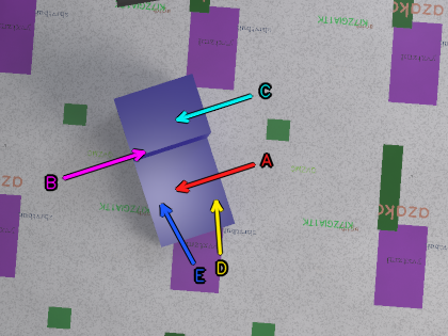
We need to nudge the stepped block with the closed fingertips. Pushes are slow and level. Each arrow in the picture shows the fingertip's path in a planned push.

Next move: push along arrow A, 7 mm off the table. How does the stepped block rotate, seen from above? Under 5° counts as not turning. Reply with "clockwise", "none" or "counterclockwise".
clockwise
